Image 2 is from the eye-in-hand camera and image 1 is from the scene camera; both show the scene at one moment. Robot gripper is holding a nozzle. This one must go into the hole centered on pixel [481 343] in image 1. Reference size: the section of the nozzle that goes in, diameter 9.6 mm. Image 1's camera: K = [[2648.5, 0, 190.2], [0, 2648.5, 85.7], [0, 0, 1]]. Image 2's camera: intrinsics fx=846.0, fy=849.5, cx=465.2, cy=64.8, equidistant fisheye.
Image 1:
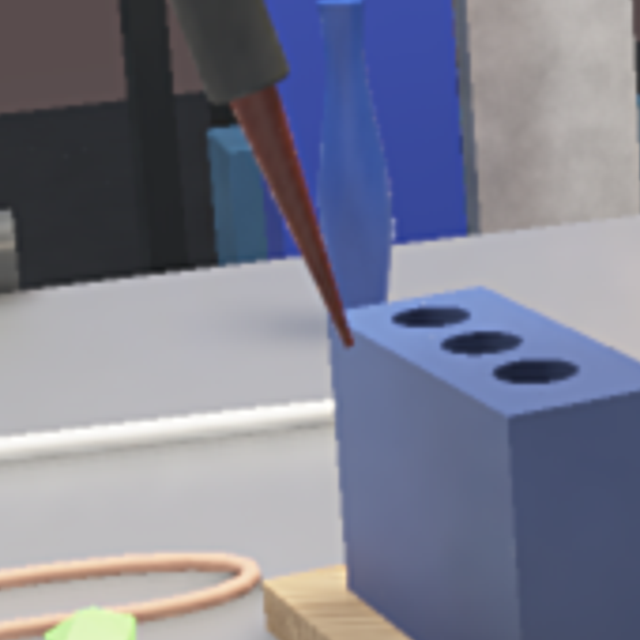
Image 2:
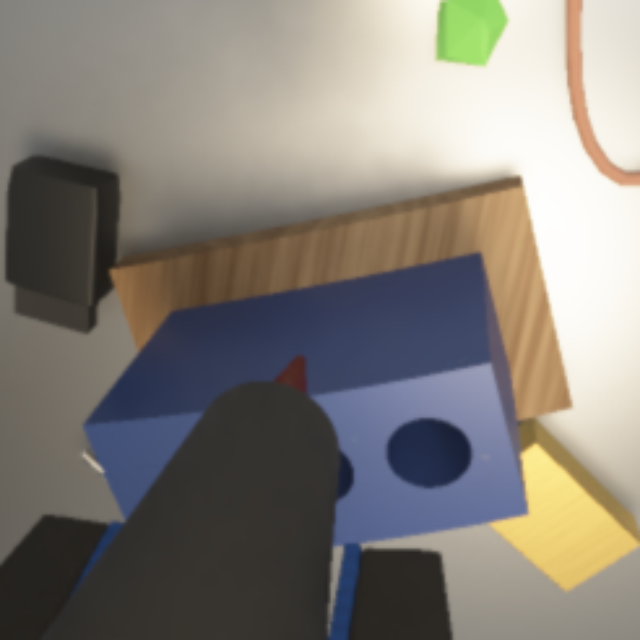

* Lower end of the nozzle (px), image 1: [349, 346]
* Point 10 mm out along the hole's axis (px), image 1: [477, 292]
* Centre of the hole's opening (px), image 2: [312, 472]
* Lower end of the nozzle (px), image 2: [300, 360]
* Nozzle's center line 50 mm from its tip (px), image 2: [269, 442]
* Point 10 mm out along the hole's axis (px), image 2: [304, 503]
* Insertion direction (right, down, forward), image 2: [-0.01, -0.12, 0.99]
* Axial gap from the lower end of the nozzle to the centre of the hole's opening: 2.3 mm
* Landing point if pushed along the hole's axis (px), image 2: [302, 354]
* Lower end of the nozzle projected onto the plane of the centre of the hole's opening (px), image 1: [350, 357]
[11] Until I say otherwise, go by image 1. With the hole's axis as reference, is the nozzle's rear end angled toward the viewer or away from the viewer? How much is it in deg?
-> Away, 4°
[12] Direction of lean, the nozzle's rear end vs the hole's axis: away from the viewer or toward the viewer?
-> Away
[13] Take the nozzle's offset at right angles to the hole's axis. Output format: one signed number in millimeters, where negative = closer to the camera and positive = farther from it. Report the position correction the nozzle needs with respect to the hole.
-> 4.8
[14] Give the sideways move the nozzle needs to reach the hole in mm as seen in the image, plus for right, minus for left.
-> +24.8 mm
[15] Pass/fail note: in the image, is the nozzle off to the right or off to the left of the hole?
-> Off to the left
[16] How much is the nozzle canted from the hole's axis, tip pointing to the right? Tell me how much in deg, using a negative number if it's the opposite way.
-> 17
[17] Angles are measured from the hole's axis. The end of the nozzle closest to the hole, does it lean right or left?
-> It leans right.
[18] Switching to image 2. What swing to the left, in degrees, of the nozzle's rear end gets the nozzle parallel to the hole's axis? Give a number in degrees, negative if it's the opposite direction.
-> 1
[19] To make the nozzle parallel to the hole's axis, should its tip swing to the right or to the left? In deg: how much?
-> Right, 1°
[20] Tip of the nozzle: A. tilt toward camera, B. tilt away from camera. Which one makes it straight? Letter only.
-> A
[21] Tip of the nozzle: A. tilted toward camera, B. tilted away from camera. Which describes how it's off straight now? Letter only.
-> B
